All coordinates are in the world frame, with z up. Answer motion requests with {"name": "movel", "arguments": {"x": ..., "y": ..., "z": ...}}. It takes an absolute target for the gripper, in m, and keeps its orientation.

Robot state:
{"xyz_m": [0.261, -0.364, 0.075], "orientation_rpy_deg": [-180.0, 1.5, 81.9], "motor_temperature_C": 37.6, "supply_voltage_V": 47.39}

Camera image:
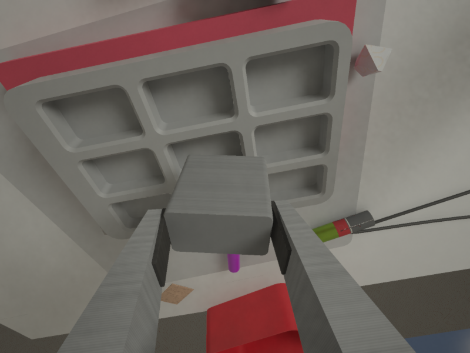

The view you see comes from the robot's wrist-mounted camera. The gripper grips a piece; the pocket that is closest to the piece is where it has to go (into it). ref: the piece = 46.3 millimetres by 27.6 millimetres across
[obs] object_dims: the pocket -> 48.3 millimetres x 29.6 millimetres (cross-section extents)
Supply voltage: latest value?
47.39 V

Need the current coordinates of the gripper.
[0.261, -0.364, 0.075]
